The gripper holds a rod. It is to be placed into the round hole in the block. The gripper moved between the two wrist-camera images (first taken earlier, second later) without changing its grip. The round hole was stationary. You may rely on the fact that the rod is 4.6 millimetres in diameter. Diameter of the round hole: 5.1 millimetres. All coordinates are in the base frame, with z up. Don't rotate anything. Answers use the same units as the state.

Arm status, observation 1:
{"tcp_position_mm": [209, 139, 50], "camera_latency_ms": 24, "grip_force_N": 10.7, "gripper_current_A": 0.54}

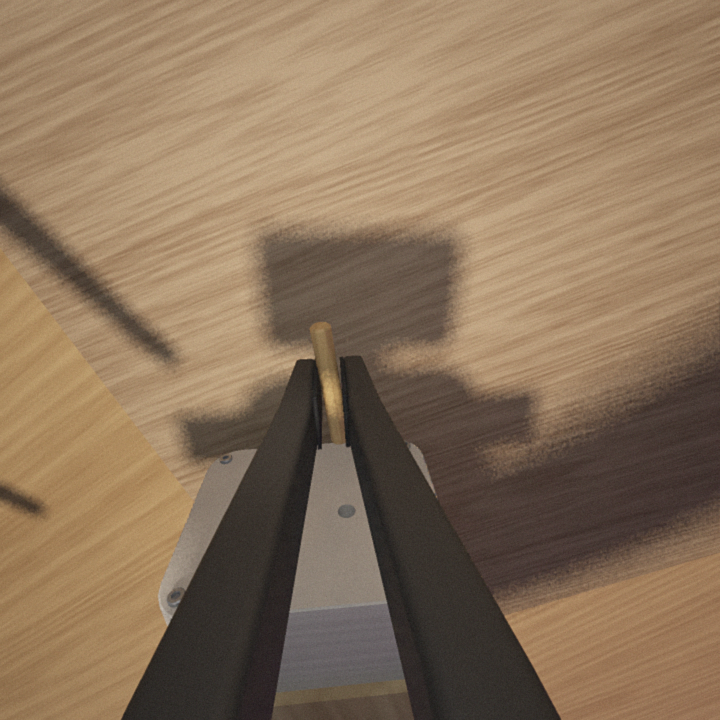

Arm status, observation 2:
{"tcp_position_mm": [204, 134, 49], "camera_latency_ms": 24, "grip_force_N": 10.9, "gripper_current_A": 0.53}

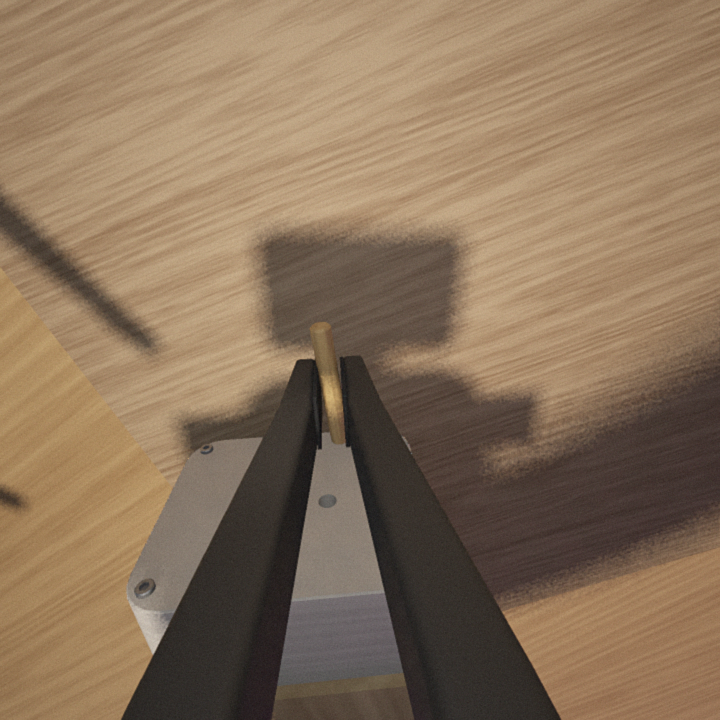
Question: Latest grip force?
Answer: 10.9 N
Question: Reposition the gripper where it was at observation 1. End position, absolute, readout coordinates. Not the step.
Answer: [209, 139, 50]
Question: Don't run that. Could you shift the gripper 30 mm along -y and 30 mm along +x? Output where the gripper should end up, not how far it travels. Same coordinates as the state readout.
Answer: [234, 104, 49]
